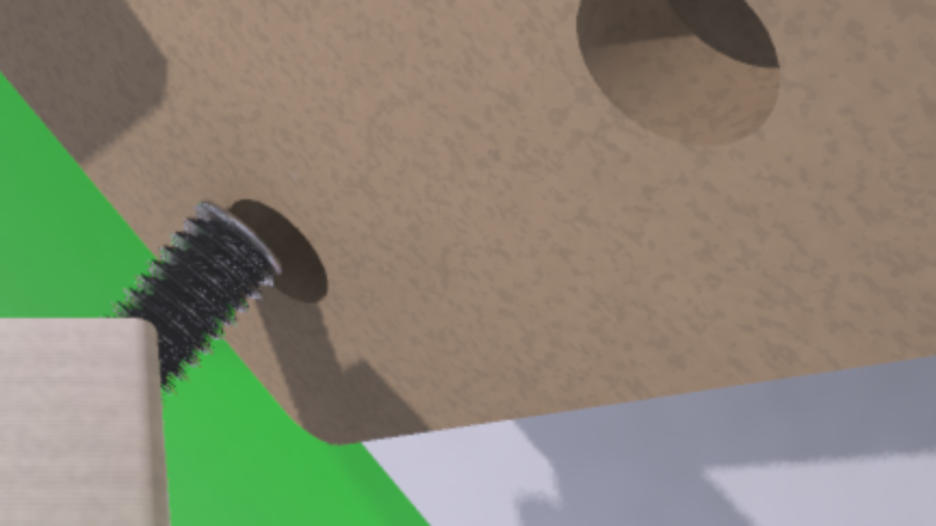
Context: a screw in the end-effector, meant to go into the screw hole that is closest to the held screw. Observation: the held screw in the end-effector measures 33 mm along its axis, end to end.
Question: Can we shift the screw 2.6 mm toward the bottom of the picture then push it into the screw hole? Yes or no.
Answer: No. Swing the screw's back end 7° toward the top of the picture and 16° toward the viewer, pivoting on its tip. Then make that move, and guide it straight in.
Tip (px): (243, 234)
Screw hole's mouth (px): (277, 252)
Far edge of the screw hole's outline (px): (256, 270)
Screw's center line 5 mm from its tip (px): (196, 288)
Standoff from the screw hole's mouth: 1.2 mm
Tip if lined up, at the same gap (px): (265, 263)
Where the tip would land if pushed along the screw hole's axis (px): (255, 223)
